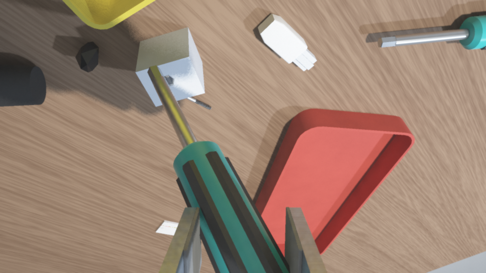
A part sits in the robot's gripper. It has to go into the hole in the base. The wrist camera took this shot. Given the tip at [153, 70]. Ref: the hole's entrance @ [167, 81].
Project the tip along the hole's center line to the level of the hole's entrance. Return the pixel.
[154, 60]
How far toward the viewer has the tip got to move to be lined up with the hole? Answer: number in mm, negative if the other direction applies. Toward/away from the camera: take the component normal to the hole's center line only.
-13
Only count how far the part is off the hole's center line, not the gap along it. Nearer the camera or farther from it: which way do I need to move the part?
Farther from it.
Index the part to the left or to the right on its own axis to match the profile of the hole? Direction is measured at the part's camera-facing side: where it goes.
left
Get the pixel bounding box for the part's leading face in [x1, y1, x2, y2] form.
[148, 65, 158, 74]
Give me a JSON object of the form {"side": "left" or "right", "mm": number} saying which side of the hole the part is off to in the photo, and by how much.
{"side": "left", "mm": 8}
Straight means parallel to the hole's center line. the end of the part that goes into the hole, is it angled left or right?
left
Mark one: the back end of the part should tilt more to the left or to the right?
left
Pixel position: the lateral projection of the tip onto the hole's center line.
[166, 90]
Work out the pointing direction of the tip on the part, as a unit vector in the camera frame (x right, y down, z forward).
[-0.44, -0.71, 0.55]
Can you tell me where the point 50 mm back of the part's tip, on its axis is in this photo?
[185, 134]
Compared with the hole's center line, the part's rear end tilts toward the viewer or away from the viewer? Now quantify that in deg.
away, 1°
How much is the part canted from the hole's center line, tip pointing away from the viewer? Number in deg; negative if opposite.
-1
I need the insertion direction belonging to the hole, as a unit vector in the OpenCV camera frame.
[-0.13, -0.71, 0.69]
